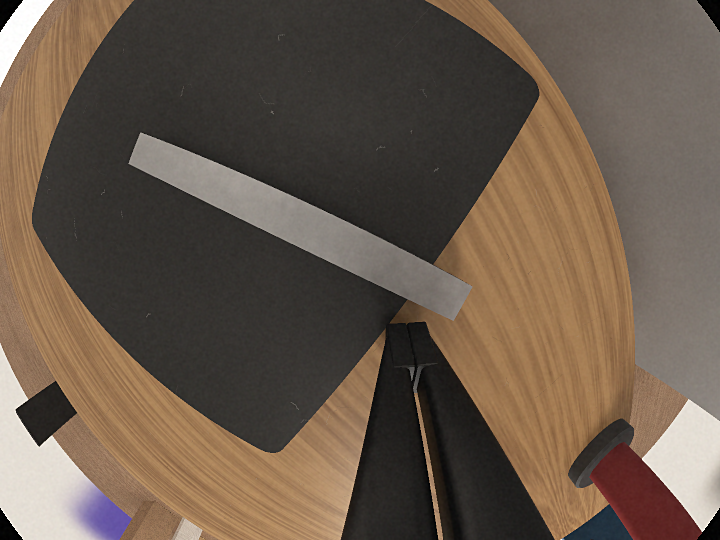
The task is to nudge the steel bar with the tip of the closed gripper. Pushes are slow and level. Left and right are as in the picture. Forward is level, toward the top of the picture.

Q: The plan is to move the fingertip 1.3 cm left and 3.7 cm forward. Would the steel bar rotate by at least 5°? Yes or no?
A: Yes

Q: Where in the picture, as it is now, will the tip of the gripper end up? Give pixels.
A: [378, 260]

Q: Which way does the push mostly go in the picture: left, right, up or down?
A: up

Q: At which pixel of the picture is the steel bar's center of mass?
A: [277, 210]

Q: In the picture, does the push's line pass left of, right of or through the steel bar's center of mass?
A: Right of it
